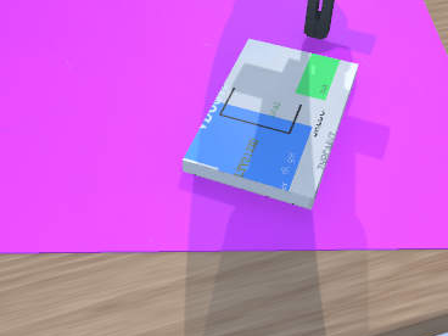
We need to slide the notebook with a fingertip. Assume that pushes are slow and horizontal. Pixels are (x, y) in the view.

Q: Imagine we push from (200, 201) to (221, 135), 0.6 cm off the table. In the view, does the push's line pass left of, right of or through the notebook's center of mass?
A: Left of it

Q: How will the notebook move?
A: It slides, and turns clockwise by about 10° (seen from above).
